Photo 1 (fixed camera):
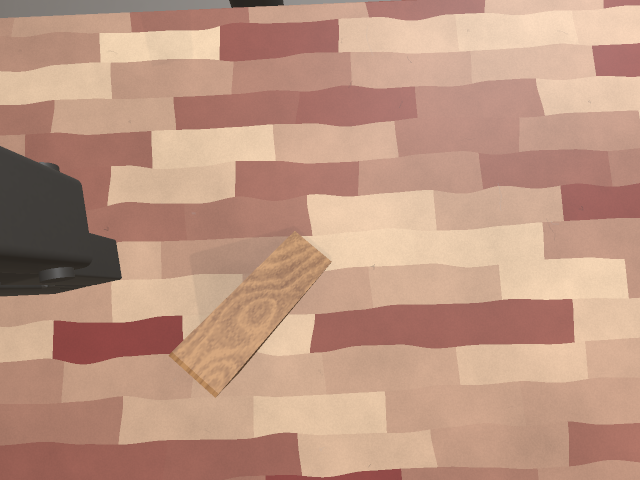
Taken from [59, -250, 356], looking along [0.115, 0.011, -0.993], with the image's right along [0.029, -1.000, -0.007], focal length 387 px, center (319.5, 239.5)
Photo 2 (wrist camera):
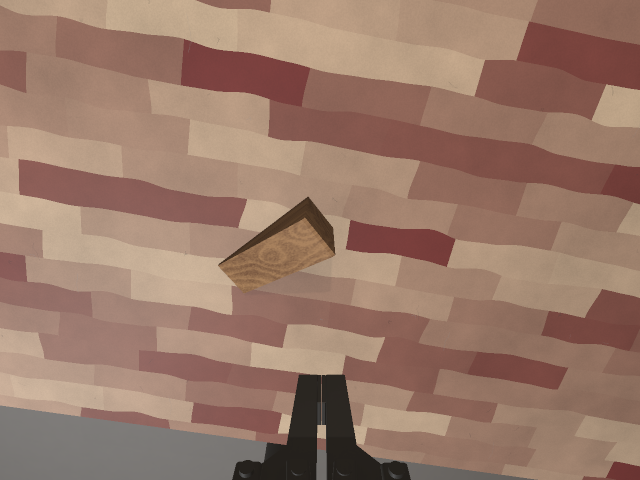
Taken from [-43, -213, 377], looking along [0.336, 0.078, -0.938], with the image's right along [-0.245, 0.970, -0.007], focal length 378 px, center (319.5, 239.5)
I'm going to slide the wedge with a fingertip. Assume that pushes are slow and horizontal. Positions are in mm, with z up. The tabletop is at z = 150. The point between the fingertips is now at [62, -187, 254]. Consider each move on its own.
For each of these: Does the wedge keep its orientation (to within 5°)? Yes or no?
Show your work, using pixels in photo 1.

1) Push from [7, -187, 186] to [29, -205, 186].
Center of mass: [248, 319]
Path: [171, 403] to [215, 351]
The line of the push goes through the center of mass.
That leaves almost no lever to turn it.
Answer: Yes

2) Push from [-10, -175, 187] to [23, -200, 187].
Center of mass: [248, 319]
Path: [138, 445] to [203, 366]
The line of the push goes through the center of mass.
That leaves almost no lever to turn it.
Answer: Yes
